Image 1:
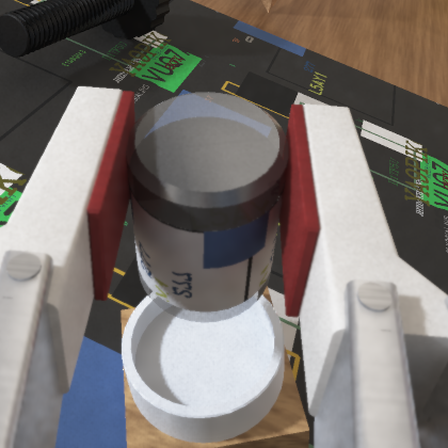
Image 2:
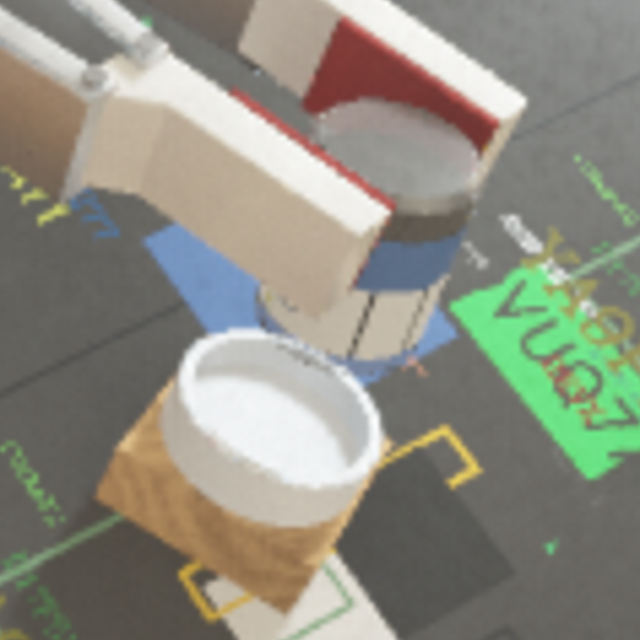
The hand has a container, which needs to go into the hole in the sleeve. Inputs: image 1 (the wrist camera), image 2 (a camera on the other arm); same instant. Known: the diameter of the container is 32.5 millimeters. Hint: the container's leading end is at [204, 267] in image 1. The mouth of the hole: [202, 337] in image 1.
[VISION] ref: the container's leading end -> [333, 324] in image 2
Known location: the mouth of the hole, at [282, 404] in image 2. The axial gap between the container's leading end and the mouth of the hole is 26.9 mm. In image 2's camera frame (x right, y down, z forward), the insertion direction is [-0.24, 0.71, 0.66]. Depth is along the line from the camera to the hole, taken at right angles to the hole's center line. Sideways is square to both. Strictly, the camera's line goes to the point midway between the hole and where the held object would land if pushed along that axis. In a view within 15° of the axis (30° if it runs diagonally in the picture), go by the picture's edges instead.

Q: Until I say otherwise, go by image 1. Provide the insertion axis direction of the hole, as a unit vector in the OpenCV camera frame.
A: [0.08, 0.79, 0.60]
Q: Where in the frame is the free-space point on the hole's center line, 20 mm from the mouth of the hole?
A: [196, 290]
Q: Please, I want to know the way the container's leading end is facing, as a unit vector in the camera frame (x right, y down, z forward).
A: [0.00, 0.73, 0.69]
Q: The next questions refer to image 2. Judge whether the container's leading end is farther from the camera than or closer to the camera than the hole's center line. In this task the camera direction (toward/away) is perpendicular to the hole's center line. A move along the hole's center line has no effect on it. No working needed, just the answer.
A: closer
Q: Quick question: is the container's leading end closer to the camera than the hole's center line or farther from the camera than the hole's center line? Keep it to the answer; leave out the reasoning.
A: closer
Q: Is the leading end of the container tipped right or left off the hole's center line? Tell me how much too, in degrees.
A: 7 degrees right
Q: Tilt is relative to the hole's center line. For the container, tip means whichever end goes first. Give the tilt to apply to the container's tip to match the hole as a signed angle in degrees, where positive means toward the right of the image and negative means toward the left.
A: -7°
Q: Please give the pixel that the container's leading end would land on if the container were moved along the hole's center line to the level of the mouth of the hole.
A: [282, 415]
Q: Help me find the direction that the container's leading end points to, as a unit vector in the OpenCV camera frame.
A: [-0.11, 0.73, 0.68]
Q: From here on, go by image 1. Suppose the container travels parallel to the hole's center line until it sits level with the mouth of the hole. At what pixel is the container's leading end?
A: [211, 331]
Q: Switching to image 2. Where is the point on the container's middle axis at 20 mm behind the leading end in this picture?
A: [361, 248]
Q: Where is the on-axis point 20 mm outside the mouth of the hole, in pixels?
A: [319, 338]
